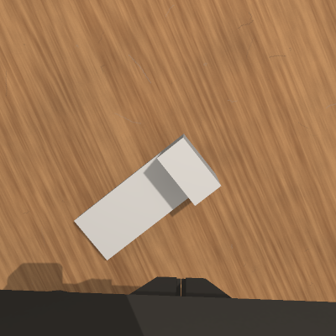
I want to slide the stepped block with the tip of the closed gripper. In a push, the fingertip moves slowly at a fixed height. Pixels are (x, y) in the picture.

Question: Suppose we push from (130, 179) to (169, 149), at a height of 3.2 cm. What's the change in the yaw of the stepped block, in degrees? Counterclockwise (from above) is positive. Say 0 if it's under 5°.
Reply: -16
